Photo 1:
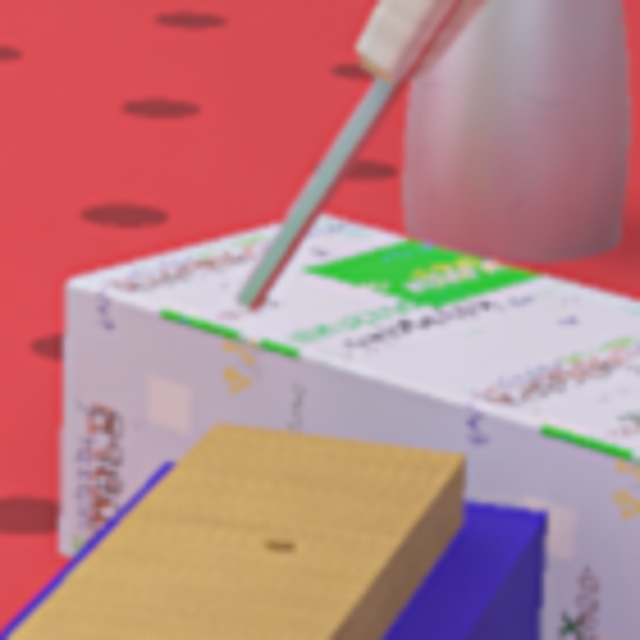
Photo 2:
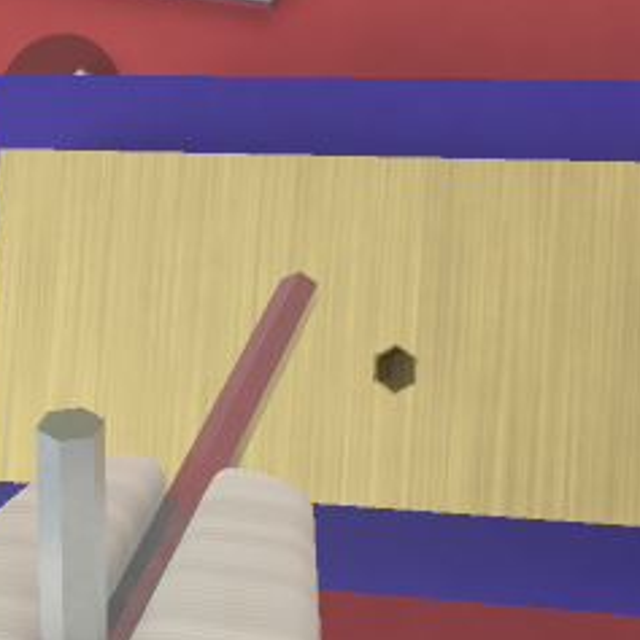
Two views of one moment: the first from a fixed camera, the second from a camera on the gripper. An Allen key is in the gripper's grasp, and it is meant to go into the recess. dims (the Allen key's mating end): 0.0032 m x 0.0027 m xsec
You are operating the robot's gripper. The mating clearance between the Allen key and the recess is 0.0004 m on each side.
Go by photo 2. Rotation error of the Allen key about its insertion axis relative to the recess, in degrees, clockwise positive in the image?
+7
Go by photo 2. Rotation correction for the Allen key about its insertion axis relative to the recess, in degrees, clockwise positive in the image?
-7
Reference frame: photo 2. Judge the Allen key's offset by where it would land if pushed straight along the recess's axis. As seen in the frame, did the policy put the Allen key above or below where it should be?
Above
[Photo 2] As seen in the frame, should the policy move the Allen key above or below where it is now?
Below
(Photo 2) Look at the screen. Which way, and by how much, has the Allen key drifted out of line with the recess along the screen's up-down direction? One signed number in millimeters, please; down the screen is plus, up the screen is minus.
-5.6 mm
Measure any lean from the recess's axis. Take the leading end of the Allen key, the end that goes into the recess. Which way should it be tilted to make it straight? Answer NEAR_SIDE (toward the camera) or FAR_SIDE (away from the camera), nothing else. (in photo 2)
NEAR_SIDE
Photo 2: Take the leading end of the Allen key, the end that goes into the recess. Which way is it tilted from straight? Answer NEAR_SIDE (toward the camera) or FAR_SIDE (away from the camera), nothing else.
FAR_SIDE
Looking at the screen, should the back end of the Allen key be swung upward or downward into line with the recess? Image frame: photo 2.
upward
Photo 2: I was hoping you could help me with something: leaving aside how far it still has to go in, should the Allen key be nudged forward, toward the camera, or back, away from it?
back
